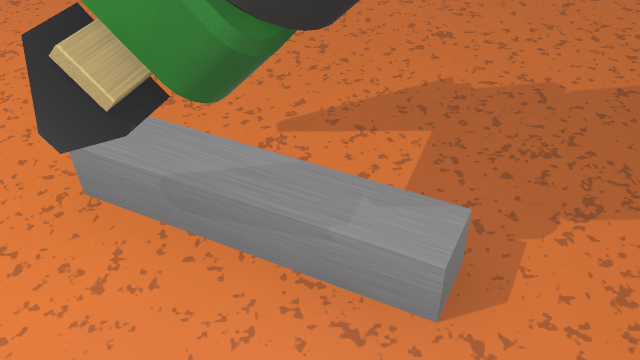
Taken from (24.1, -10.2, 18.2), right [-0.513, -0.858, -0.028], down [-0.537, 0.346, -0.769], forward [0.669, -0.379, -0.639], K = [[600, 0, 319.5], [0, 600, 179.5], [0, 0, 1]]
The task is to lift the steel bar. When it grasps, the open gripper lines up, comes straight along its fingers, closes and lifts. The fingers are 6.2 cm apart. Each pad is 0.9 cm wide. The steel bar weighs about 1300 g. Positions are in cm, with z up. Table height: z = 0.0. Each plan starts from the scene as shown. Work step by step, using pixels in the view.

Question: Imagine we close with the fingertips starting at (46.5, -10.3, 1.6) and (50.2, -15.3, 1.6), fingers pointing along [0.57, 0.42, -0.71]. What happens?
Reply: Open fingertips: (63, 196) and (148, 120)
Their height above the table: 1.6 cm
Way in: clear.
The fingers overlap it by 2.4 cm from their tips.
Width at the pads: 3.3 cm
Once gripped, the pads press on it head-on.
Weight: about 1300 g
Center of mass: (255, 200)
That's more twist than the pads can resist.
Answer: It swings in the fingers, since they grip too far from its center of mass.

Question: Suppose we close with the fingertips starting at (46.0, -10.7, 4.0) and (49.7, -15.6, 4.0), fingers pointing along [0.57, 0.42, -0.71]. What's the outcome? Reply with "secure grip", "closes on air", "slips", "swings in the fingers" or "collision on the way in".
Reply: Open fingertips: (57, 154) and (147, 79)
Their height above the table: 4.0 cm
Way in: clear.
Between the pads: nothing. They close 1.1 cm to the side of it.
Answer: closes on air
